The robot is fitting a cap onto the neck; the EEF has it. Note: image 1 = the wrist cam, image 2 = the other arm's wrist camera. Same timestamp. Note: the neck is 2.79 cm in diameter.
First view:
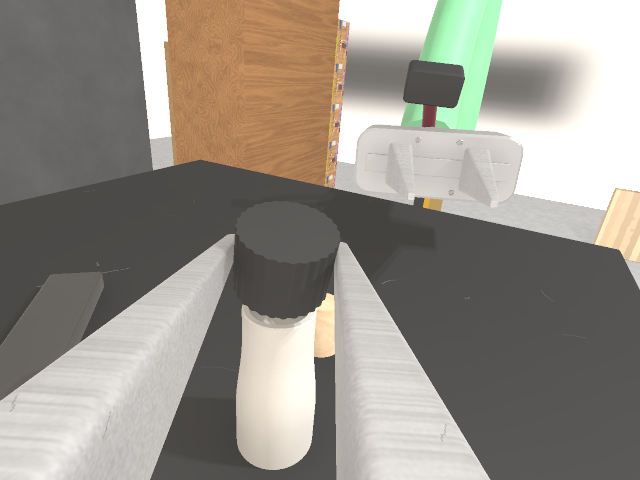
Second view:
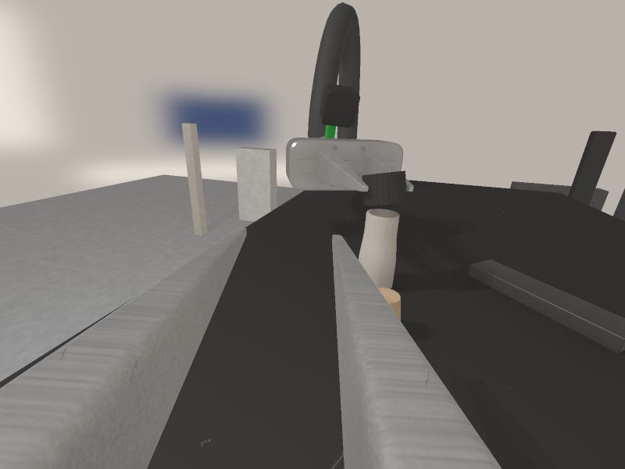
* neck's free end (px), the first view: (279, 306)
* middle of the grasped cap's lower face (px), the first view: (280, 282)
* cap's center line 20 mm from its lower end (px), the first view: (287, 240)
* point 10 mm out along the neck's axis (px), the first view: (280, 283)
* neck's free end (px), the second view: (382, 213)
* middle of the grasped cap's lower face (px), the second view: (385, 203)
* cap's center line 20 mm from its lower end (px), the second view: (383, 178)
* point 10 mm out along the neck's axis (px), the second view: (384, 201)
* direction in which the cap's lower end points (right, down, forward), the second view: [0.10, 0.98, 0.17]
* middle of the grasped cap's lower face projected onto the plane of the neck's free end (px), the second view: (383, 213)
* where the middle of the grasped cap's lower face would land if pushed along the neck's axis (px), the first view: (280, 304)

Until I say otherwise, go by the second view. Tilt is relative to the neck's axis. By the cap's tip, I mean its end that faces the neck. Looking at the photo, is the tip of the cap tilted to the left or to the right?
To the right.

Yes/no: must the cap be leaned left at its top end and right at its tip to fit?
no

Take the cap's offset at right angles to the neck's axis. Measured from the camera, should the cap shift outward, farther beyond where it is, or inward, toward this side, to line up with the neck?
Outward

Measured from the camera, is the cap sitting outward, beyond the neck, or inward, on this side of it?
Inward

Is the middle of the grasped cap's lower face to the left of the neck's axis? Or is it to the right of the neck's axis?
right

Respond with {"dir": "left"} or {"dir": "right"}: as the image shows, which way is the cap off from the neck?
{"dir": "right"}

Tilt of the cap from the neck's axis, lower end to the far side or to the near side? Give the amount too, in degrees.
near side, 9°

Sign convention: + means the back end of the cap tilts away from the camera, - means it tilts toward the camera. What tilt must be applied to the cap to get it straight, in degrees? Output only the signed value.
-9
